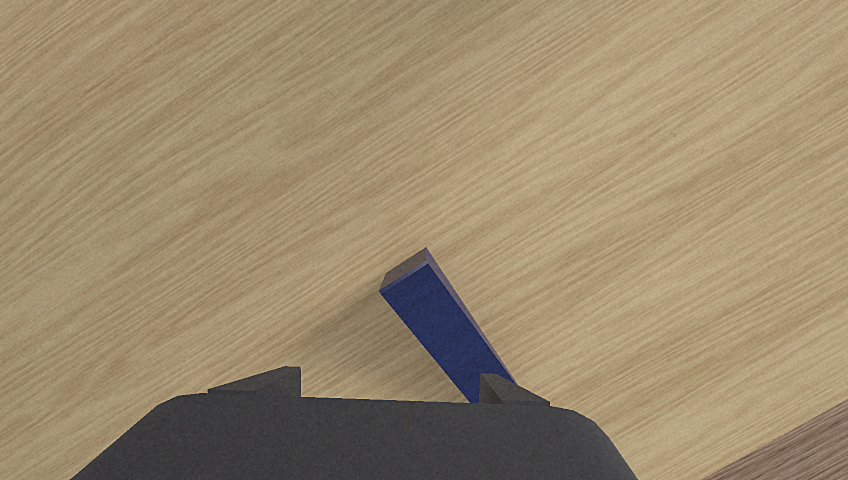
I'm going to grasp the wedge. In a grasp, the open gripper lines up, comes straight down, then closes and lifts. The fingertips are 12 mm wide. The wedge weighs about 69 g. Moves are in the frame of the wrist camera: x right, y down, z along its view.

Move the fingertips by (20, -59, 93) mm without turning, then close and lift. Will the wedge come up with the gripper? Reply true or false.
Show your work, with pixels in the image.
Open fingertips: (382, 221) and (495, 225)
Their height above the table: 20 mm
Way in: clear.
Between the pads: nothing. They close 10 mm to the side of it.
Answer: false

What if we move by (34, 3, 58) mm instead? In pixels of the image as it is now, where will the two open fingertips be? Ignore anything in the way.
(406, 353) and (538, 358)

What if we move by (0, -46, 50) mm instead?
(329, 246) and (466, 251)

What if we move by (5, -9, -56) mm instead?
(258, 417) and (530, 427)

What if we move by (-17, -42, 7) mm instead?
(259, 260) and (430, 266)

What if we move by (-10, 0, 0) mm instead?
(271, 383) and (449, 389)

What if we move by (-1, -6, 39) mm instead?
(322, 342) and (466, 347)

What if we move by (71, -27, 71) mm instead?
(483, 284) and (607, 289)

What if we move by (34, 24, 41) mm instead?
(405, 411) and (547, 417)
